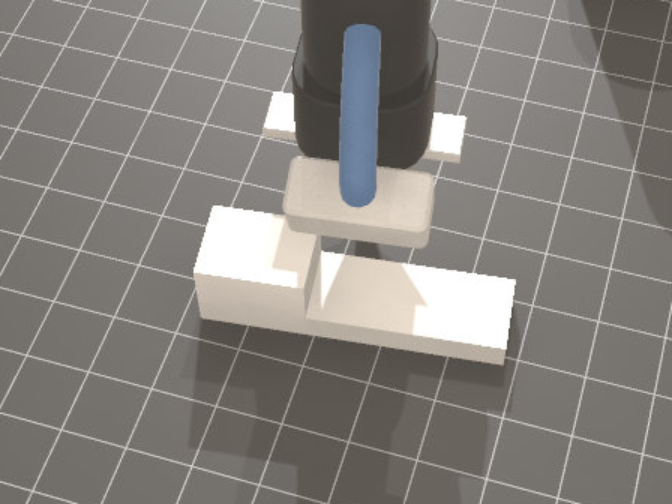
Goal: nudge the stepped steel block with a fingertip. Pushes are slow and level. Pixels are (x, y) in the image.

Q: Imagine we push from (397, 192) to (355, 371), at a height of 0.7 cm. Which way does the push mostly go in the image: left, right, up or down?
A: down

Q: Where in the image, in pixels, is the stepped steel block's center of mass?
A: (320, 284)

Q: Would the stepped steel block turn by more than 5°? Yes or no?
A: Yes
